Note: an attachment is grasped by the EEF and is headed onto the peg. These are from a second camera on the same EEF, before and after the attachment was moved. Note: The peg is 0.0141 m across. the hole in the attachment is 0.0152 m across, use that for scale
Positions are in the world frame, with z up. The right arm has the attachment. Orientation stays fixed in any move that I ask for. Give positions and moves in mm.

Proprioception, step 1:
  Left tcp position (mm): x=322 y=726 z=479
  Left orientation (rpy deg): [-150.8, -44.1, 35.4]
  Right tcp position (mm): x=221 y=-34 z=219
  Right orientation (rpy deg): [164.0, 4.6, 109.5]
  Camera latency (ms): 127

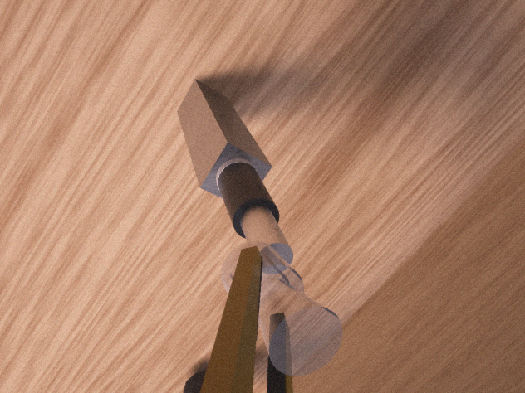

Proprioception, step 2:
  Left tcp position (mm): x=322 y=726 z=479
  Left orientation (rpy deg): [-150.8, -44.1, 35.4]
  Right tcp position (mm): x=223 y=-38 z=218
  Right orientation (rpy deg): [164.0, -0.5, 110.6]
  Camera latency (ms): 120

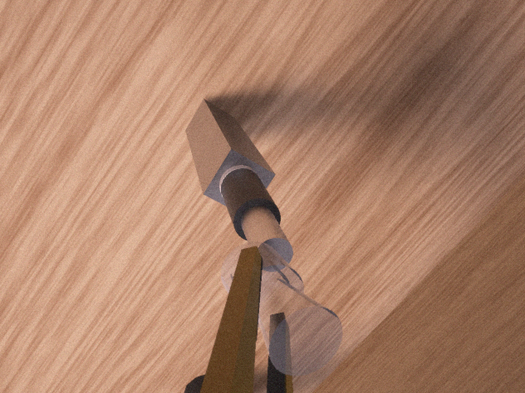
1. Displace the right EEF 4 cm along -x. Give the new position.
x=183 y=-38 z=218

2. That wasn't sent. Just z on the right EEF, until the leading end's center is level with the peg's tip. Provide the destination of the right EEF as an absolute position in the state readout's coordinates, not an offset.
x=223 y=-38 z=214

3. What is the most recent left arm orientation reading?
[-150.8, -44.1, 35.4]
